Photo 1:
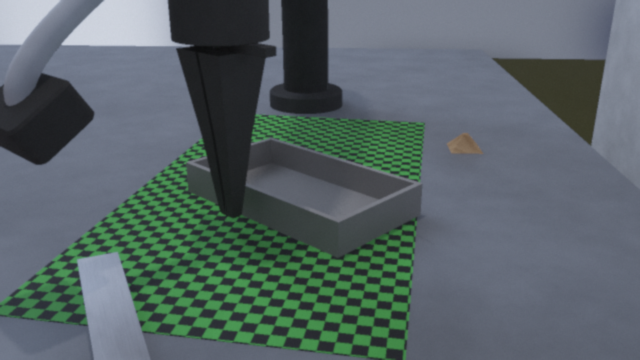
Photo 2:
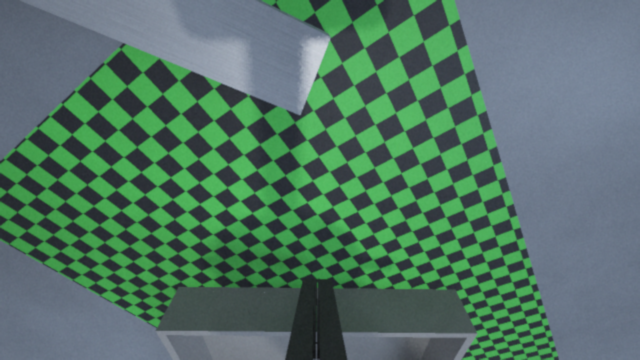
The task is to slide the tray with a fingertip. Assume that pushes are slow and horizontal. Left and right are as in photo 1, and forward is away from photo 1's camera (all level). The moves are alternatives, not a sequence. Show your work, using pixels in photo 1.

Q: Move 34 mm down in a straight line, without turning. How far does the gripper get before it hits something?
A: Path of the gripper's tip: [231, 214] to [233, 258]
Height above the table: 12 mm to -22 mm
After 12 mm, a finger hits the table at [236, 229].
Answer: About 12 mm

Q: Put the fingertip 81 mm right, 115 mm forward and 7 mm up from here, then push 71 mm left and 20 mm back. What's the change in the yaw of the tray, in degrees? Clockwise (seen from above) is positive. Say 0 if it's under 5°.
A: Center of mass: [299, 193]
Path: [342, 152] to [258, 159]
Looking along the push, its line passes 55 mm right of the center of mass.
Pushing on the right turns it counterclockwise.
Answer: -24

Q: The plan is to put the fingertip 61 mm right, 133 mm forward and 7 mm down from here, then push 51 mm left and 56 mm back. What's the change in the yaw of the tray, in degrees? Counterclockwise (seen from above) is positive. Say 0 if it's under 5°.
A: Center of mass: [299, 193]
Path: [320, 160] to [256, 183]
Looking along the push, its line passes 46 mm right of the center of mass.
Pushing on the right turns it counterclockwise.
Answer: 27

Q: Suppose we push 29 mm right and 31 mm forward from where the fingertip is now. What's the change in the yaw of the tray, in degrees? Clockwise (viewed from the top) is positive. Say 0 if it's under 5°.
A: Center of mass: [299, 193]
Path: [231, 214] to [276, 197]
The line of the push goes through the center of mass.
That leaves almost no lever to turn it.
Answer: 0

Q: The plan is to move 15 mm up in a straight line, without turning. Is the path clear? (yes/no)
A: Path of the gripper's tip: [231, 214] to [229, 194]
Height above the table: 12 mm to 27 mm
Nothing is in the way.
Answer: yes

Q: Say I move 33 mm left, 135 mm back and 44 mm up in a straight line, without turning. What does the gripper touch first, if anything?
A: Path of the gripper's tip: [231, 214] to [112, 249]
Height above the table: 12 mm to 56 mm
Nothing is in the way.
Answer: Nothing
